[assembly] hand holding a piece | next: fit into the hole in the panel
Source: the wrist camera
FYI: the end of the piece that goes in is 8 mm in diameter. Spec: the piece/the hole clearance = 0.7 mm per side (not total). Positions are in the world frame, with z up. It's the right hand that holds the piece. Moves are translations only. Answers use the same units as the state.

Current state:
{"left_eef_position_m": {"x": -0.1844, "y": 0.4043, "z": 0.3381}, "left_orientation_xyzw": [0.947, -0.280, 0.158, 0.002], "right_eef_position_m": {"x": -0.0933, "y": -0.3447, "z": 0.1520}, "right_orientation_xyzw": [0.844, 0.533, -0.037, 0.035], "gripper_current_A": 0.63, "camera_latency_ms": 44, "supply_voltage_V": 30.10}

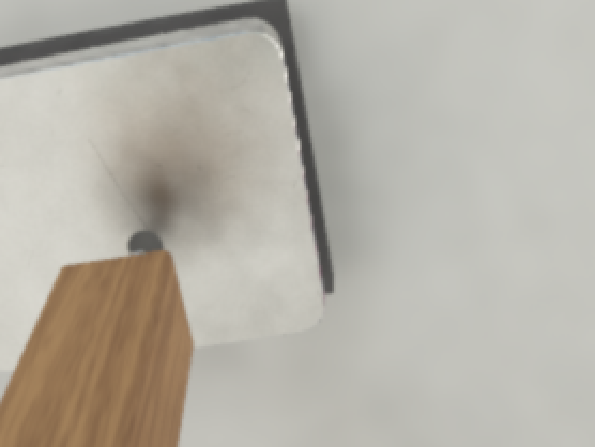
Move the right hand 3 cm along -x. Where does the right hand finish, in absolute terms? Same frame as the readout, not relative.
{"x": -0.1233, "y": -0.3447, "z": 0.1520}
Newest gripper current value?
0.63 A
